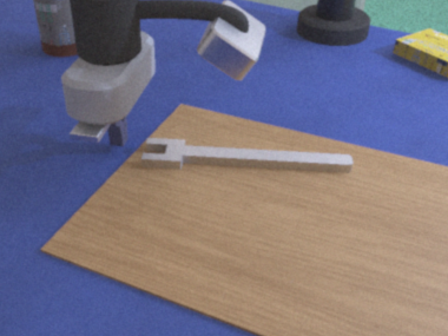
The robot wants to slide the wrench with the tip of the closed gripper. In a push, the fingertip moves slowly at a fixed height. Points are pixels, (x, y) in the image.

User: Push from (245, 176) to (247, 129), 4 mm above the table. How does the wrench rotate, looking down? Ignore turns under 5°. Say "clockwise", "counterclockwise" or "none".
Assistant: counterclockwise
